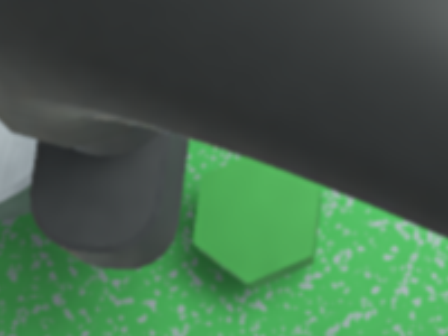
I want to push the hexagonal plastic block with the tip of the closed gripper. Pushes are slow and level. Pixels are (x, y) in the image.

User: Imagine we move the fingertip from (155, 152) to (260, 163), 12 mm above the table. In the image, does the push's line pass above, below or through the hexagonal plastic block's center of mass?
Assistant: Above it

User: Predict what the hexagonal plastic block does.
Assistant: It slides, and turns clockwise by about 35° (seen from above).
